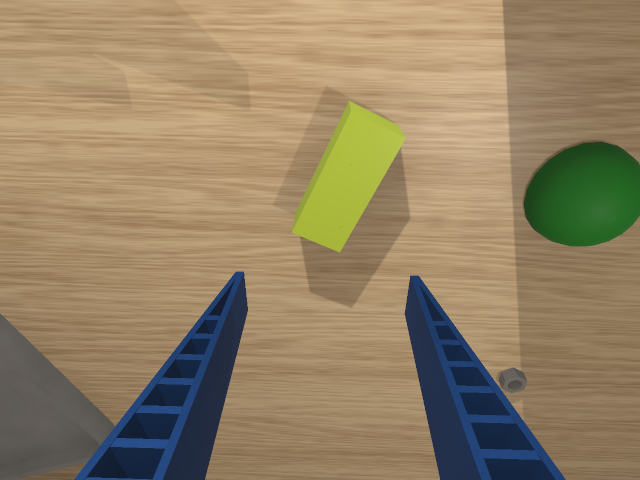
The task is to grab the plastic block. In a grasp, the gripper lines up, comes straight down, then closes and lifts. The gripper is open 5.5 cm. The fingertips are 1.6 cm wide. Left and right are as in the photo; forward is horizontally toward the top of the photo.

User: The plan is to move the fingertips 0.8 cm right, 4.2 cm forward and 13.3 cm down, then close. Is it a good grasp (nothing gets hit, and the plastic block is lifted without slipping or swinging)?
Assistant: No

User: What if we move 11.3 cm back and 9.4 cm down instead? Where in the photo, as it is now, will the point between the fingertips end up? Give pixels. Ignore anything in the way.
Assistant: [326, 339]

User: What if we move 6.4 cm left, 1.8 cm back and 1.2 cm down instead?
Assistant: [164, 307]

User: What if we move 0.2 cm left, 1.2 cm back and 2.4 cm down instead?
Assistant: [322, 280]
